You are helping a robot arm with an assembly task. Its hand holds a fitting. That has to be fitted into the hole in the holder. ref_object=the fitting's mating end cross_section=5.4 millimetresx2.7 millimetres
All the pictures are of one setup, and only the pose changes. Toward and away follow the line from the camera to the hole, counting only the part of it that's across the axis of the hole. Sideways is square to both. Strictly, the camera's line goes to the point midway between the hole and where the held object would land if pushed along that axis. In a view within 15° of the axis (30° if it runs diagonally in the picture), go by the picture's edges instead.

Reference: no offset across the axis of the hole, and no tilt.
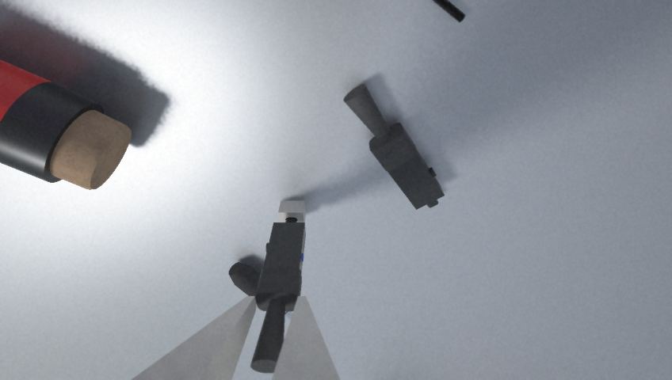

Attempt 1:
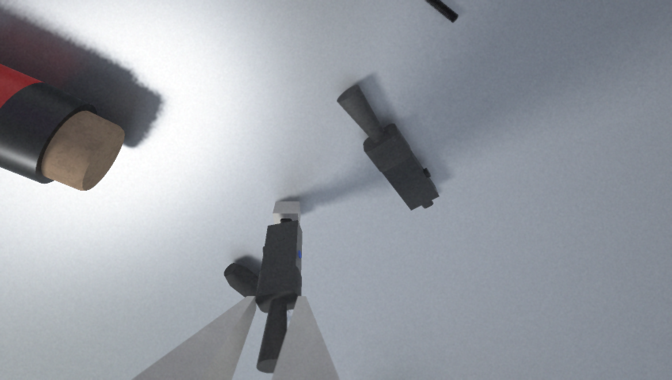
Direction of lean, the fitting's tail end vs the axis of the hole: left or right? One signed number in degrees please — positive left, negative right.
-4

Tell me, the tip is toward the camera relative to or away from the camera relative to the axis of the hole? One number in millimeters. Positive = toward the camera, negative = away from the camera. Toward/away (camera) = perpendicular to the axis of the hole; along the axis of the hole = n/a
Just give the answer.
0

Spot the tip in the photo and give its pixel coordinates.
[286, 221]

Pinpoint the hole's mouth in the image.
[286, 220]

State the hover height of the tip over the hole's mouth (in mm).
0

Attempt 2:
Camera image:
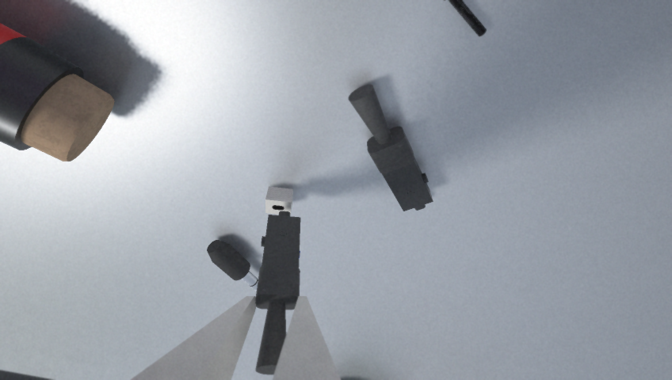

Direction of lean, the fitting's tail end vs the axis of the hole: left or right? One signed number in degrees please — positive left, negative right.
-4

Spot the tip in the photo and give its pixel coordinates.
[284, 213]

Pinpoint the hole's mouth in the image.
[278, 207]

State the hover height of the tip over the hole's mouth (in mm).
3

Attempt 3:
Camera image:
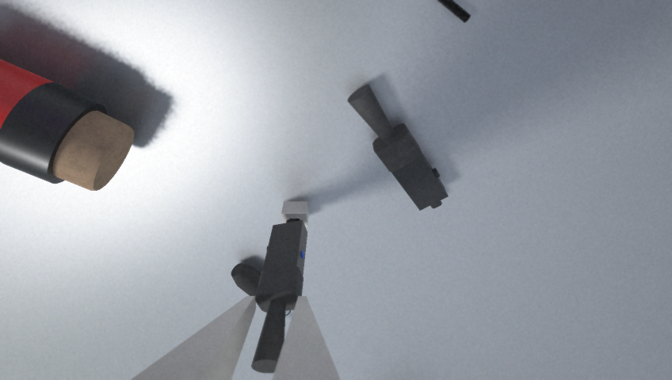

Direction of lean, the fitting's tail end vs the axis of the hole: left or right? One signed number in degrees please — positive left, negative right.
0

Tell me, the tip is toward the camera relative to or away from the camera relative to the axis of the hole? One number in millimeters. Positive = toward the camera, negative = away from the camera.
0

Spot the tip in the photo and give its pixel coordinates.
[291, 221]

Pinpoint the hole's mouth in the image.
[294, 220]

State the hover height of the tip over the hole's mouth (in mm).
0

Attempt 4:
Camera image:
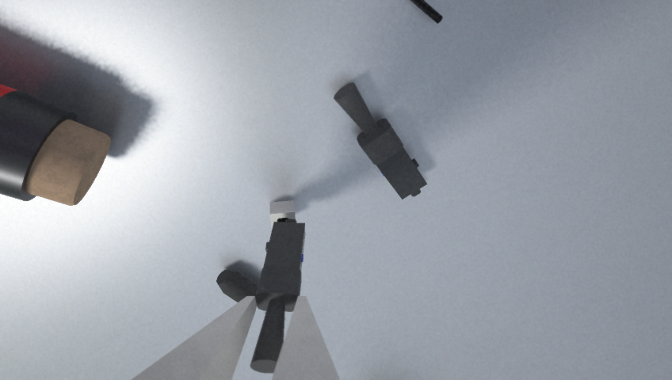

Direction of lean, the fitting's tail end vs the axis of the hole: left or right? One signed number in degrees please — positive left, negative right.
9

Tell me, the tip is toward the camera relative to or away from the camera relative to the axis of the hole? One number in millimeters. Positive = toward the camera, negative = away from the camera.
1

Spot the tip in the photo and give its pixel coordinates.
[291, 221]

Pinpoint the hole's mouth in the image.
[283, 220]

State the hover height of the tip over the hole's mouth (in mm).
2

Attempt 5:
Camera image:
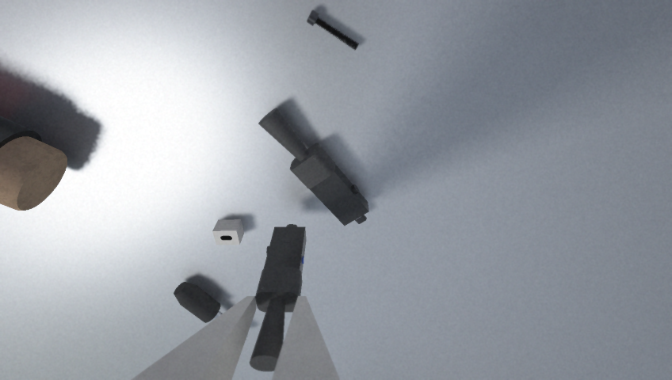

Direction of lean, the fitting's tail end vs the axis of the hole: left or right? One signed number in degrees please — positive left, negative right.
0

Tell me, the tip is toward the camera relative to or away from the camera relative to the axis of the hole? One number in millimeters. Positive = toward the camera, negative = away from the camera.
19

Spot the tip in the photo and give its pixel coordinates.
[292, 226]

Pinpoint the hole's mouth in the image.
[226, 238]

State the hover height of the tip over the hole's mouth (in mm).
0

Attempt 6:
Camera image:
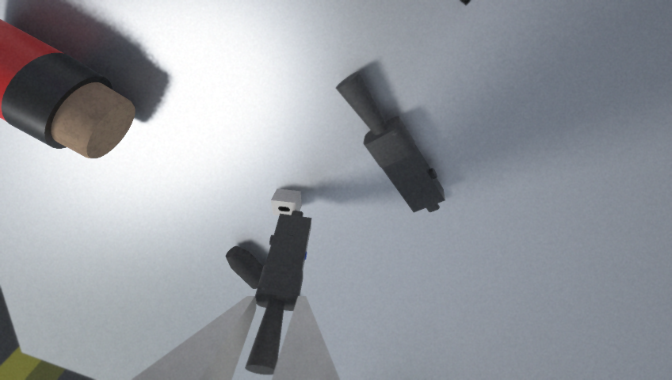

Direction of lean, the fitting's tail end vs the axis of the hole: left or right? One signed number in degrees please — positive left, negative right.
-7

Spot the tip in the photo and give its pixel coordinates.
[297, 212]

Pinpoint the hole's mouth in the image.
[284, 209]

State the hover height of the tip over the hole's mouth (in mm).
1

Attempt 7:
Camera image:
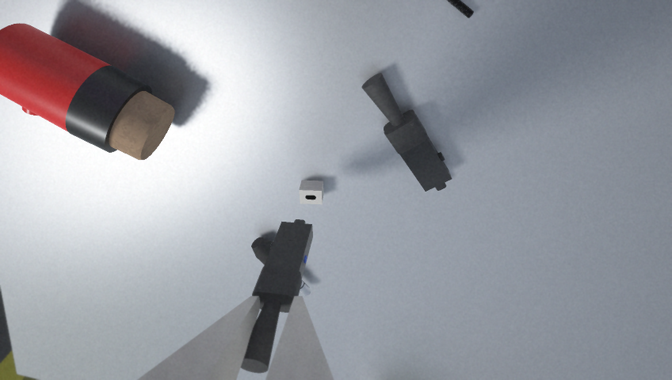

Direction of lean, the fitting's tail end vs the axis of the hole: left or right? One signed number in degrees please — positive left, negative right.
4

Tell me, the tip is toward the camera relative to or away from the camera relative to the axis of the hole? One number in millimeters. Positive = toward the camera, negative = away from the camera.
1

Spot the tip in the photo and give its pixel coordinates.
[300, 221]

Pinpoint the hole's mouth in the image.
[310, 197]

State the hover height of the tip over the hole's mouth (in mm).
20
